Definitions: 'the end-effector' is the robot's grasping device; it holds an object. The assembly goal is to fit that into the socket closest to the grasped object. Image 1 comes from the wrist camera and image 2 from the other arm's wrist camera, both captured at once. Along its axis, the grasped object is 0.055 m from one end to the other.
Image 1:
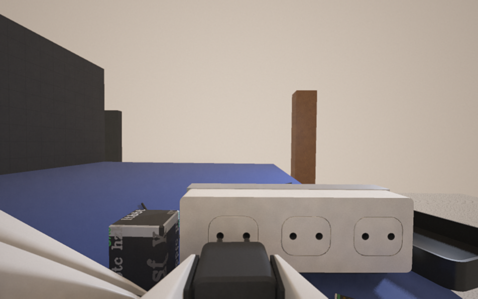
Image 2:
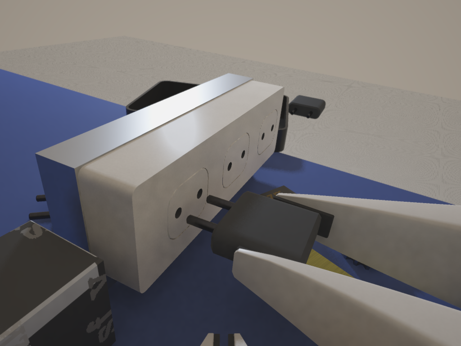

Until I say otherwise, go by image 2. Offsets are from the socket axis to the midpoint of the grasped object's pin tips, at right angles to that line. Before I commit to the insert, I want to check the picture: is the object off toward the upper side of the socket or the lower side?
It's off toward the lower side in the picture.
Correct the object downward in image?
No
